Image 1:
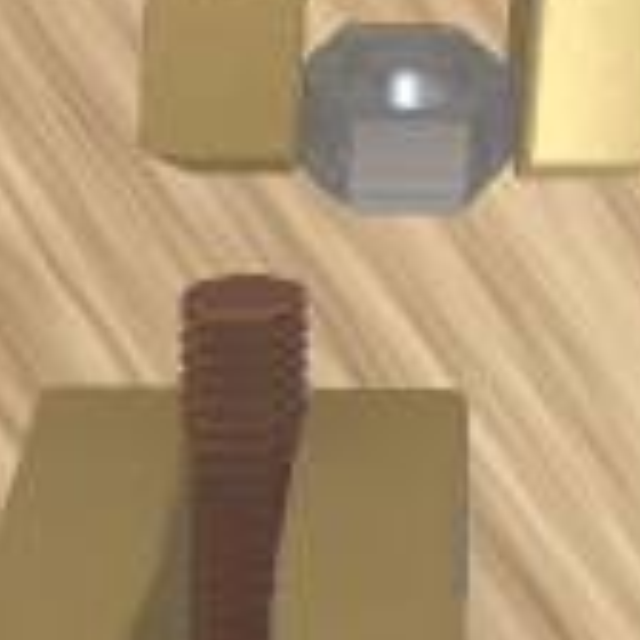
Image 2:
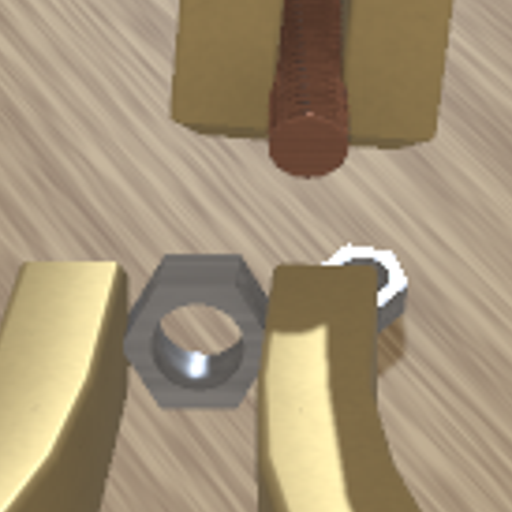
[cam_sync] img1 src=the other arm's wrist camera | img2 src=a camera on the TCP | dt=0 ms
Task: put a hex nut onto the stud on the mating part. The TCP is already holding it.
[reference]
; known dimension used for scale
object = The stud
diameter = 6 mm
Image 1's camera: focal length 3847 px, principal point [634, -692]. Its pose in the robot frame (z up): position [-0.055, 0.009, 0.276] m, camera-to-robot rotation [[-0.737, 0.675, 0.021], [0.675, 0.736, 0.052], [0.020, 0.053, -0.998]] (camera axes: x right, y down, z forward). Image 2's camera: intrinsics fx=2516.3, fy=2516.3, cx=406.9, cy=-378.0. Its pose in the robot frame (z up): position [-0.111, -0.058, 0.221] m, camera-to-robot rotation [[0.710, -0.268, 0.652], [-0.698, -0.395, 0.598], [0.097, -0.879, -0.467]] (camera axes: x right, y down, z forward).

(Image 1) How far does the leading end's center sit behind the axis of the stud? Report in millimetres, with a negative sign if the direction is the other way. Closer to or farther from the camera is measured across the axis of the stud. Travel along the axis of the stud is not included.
13.8

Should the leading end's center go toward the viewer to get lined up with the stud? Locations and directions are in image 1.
yes

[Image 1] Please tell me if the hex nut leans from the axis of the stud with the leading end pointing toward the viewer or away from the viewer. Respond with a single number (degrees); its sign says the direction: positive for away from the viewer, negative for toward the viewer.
16

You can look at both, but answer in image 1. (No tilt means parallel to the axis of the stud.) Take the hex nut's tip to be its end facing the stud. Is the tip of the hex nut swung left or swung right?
It's swung left.
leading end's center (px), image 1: [400, 163]
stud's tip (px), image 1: [243, 292]
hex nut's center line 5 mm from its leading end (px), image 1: [406, 74]
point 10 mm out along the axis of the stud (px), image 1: [241, 74]
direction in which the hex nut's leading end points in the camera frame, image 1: [-0.08, 0.95, 0.31]
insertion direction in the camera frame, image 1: [0.00, 1.00, 0.04]
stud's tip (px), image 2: [308, 149]
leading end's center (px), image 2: [204, 313]
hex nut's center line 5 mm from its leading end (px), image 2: [197, 346]
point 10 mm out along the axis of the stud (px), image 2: [309, 246]
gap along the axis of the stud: 2.0 mm
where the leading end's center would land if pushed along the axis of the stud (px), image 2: [205, 293]
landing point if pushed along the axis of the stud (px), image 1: [400, 204]

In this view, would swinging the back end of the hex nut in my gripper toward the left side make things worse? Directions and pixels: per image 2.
Yes

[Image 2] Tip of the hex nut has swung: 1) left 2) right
2

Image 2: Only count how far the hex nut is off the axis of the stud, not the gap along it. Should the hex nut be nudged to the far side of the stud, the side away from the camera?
No

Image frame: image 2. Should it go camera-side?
Yes.
